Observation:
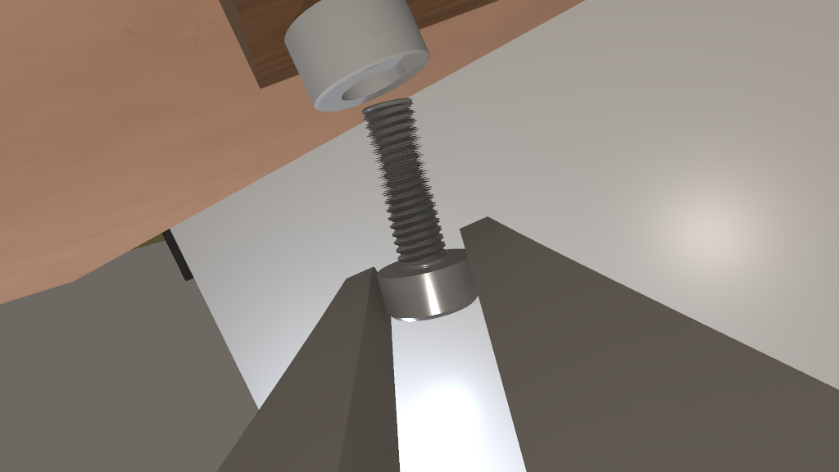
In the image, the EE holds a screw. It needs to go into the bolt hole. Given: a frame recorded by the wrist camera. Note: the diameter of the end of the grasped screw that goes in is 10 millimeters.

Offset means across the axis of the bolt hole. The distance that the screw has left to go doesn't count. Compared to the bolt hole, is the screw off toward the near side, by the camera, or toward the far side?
Toward the far side, 10.6 mm.
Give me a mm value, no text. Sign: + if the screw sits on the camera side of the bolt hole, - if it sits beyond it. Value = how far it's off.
-10.6
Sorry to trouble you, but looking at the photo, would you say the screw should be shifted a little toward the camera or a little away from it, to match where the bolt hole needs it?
toward
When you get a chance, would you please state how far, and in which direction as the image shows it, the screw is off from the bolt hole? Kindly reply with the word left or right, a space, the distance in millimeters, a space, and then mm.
right 0.6 mm
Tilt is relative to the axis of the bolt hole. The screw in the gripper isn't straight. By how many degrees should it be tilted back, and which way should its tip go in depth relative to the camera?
4°, tip away from the camera
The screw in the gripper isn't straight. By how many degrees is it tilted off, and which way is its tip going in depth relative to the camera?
4°, tip toward the camera
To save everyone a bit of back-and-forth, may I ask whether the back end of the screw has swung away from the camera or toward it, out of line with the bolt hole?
Away
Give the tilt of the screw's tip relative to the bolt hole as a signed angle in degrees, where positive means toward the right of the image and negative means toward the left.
+11°
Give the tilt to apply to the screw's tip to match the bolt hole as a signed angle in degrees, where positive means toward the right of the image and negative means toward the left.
-11°
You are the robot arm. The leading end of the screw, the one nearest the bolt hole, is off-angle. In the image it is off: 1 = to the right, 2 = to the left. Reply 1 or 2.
1
